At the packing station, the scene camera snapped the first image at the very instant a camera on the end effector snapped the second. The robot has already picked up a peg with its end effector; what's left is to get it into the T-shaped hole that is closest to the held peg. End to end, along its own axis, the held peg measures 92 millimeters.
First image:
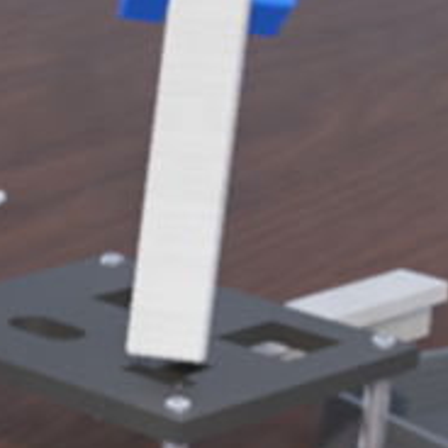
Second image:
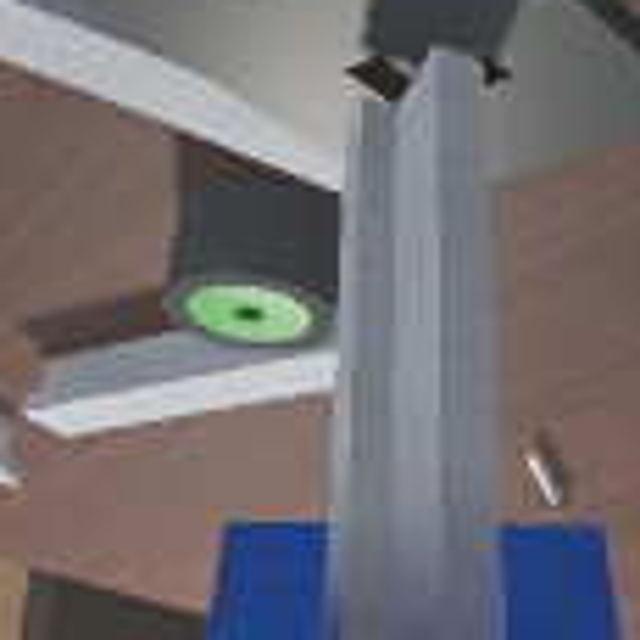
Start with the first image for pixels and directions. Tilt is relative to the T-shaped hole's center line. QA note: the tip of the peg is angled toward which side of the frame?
Left
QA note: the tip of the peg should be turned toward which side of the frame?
Right
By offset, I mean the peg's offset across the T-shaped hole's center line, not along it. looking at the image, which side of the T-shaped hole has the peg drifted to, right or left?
left
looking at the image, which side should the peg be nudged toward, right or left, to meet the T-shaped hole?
right
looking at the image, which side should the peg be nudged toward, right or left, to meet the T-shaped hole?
right
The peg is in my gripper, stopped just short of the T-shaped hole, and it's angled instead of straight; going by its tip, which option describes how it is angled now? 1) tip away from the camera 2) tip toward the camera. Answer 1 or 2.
2
